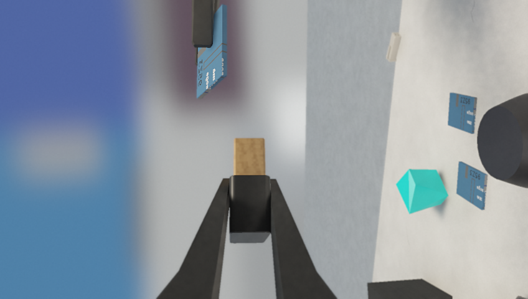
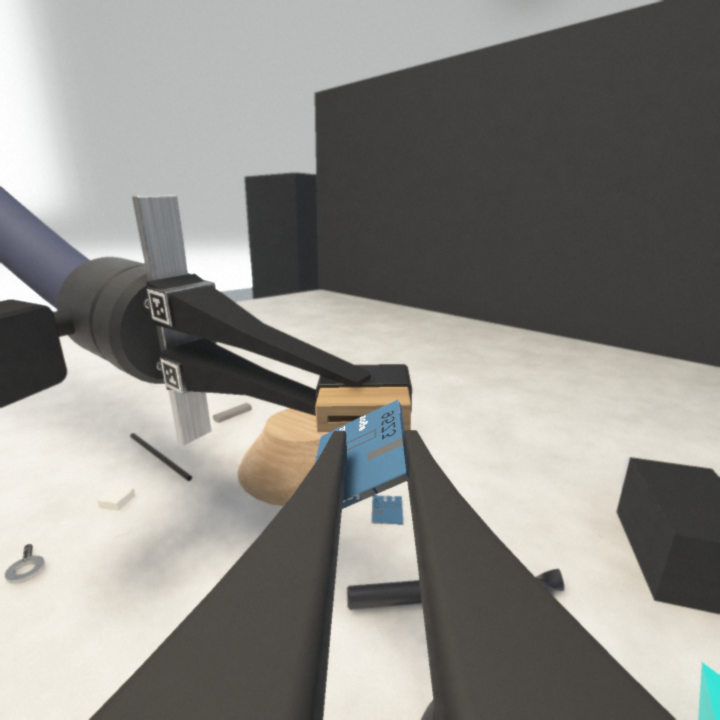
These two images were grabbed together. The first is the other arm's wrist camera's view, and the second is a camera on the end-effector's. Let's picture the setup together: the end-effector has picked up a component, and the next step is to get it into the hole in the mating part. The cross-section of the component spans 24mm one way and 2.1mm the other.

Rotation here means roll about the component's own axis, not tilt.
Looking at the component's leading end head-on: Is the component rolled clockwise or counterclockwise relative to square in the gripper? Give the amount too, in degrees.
clockwise, 28 degrees
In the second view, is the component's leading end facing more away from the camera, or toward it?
away
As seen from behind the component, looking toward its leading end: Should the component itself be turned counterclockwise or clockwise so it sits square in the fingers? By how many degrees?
clockwise, 28 degrees
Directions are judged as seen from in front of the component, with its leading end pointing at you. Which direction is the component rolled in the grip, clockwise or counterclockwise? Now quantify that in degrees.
clockwise, 28 degrees
